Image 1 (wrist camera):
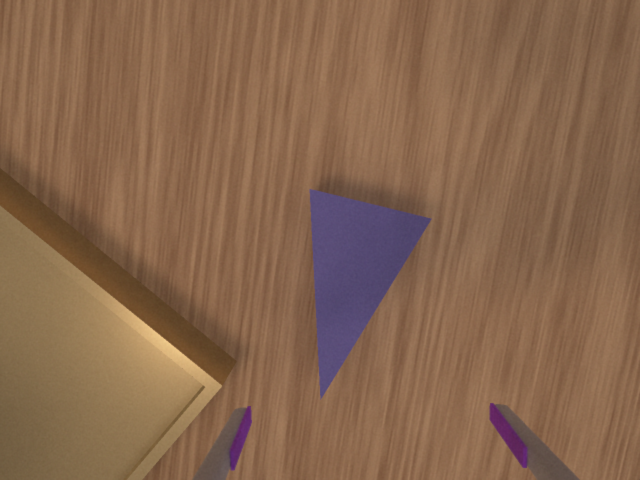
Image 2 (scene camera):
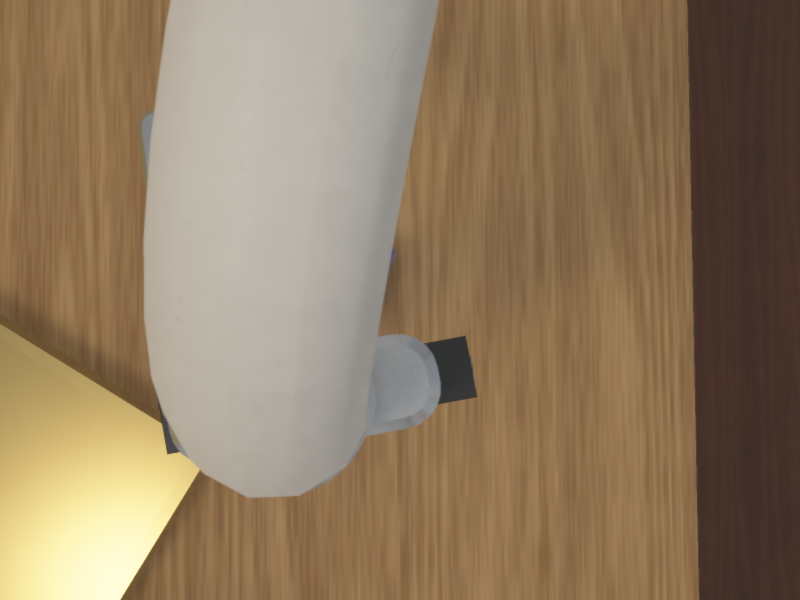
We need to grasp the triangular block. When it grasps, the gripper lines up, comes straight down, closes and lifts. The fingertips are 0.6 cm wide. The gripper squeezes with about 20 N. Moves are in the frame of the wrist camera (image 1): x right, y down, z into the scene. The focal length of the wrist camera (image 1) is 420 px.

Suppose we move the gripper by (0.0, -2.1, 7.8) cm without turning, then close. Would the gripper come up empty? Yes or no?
No

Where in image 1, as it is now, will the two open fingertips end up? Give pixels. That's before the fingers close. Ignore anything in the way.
(275, 314) and (430, 311)

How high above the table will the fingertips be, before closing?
2.1 cm

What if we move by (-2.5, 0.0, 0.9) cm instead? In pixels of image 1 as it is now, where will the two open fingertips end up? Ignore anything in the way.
(189, 404) and (412, 401)

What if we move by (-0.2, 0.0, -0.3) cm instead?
(245, 417) and (487, 414)

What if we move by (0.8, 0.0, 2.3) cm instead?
(279, 391) and (485, 388)
